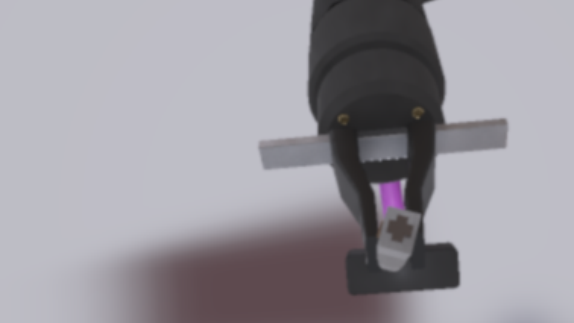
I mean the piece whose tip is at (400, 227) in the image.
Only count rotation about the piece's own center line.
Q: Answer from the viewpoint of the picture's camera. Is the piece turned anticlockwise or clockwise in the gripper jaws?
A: clockwise

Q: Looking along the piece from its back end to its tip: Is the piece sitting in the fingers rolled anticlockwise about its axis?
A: yes

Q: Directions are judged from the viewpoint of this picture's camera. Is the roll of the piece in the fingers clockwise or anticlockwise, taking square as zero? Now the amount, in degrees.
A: clockwise, 19.4°

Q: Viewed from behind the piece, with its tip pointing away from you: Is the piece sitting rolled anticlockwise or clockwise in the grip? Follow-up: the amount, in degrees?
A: anticlockwise, 19.4°
